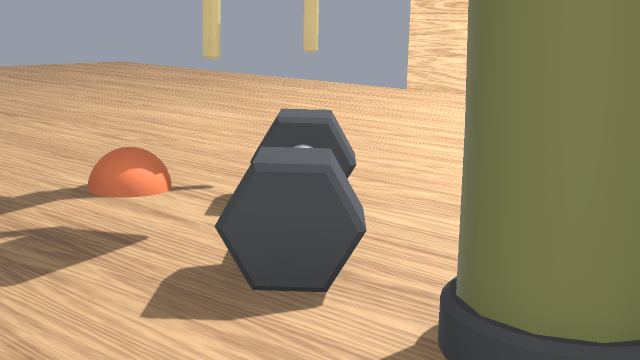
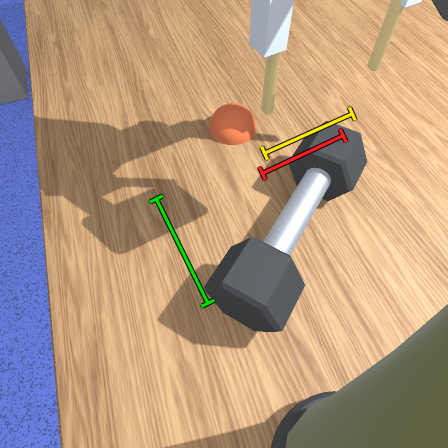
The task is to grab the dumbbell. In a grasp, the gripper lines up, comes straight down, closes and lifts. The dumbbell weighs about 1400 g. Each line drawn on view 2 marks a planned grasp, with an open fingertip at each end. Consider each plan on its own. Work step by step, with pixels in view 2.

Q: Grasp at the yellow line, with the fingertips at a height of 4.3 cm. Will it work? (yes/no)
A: Open fingertips: (264, 153) and (352, 113)
Way in: clear.
The fingers overlap it by 1.2 cm from their tips.
They meet a corner or a slope.
That's too steep for friction to hold.
Answer: no

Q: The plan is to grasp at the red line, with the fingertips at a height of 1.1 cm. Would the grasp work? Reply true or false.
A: Open fingertips: (262, 173) and (343, 135)
Way in: clear.
The fingers overlap it by 3.9 cm from their tips.
They meet a corner or a slope.
That's too steep for friction to hold.
Answer: false
